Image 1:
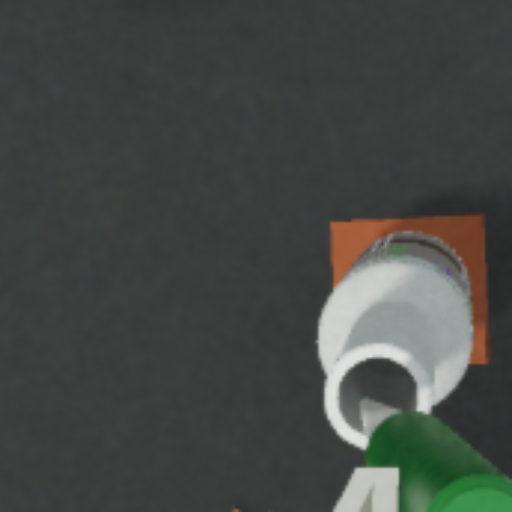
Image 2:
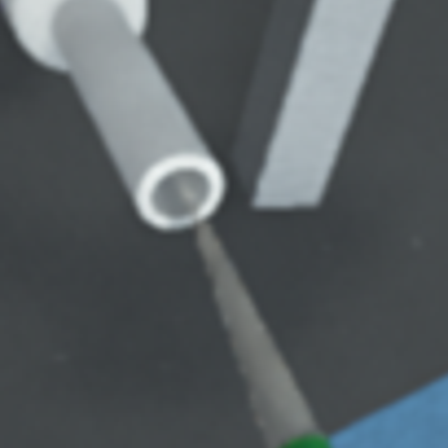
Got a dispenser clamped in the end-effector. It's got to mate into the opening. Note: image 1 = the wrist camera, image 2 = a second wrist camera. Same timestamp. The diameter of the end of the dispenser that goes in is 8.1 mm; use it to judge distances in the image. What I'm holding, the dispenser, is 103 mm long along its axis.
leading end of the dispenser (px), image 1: [365, 404]
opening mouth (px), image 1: [378, 397]
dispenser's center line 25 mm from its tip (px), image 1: [383, 425]
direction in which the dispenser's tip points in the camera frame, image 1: [-0.16, 0.06, 0.98]
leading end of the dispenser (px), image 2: [184, 189]
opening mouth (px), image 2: [181, 193]
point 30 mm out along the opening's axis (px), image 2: [245, 310]
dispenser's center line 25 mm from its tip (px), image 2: [234, 303]
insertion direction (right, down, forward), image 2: [-0.45, -0.71, 0.54]
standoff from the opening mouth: 1.2 mm
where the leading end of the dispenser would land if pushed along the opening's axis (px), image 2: [182, 184]
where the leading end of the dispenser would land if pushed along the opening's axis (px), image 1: [365, 403]
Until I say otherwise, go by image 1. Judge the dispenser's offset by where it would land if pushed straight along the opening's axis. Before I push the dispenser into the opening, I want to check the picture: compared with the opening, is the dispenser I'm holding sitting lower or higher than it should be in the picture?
lower
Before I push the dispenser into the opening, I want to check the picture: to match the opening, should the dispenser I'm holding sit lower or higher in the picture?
higher
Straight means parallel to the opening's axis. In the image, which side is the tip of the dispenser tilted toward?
Left
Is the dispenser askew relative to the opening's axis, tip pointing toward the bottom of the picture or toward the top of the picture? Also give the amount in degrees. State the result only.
4 degrees down
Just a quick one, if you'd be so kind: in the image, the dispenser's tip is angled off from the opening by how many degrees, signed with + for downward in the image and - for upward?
+4°
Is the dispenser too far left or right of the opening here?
left
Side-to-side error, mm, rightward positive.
-1.6 mm
